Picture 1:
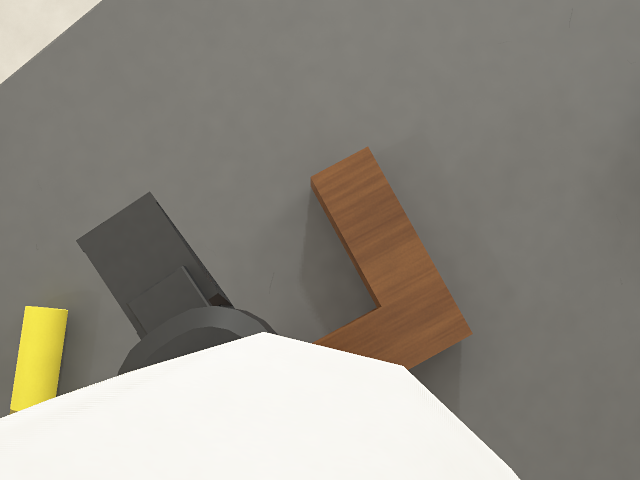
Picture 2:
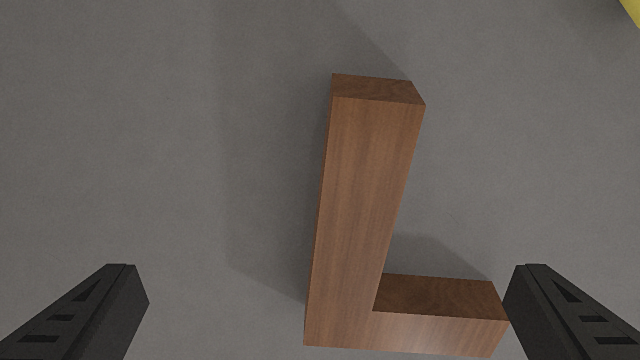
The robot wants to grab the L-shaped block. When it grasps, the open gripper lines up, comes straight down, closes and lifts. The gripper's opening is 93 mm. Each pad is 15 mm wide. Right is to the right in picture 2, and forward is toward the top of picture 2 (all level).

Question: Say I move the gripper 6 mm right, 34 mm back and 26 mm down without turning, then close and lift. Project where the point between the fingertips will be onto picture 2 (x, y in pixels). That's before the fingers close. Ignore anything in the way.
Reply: [341, 292]

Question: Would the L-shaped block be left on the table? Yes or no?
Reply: Yes

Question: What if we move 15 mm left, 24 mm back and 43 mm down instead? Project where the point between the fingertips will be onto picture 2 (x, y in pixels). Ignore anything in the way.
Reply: [286, 240]

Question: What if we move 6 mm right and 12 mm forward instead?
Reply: [348, 248]

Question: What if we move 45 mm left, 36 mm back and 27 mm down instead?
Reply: [200, 293]

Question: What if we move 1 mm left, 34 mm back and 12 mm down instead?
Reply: [321, 326]

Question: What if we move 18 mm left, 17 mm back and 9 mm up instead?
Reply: [255, 358]

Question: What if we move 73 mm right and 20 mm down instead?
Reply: [569, 234]

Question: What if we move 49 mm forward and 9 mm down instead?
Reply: [326, 87]

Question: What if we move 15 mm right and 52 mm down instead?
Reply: [365, 175]
